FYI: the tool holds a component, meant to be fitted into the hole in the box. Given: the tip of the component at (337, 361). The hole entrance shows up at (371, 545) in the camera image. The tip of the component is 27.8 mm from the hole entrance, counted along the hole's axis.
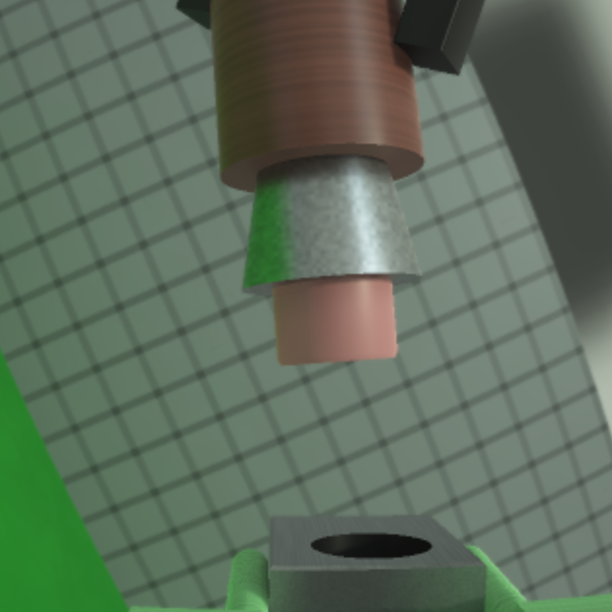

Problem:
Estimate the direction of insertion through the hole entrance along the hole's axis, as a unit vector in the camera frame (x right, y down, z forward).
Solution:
[-0.01, 1.00, -0.09]
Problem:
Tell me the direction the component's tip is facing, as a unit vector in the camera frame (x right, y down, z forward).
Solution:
[0.07, 0.99, -0.08]
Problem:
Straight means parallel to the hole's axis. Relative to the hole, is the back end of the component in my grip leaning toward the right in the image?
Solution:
No
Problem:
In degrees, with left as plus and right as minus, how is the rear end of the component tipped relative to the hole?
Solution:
+4°
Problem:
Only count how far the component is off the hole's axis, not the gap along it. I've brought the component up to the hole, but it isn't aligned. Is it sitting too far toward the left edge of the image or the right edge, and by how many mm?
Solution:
The left edge, 5.3 mm
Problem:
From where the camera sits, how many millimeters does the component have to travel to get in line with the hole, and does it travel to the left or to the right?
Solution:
5.3 mm, to the right
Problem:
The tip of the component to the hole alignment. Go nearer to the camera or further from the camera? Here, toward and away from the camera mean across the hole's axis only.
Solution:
further
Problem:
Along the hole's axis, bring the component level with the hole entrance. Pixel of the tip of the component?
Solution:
(335, 555)
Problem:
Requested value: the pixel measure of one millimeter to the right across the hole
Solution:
6.6
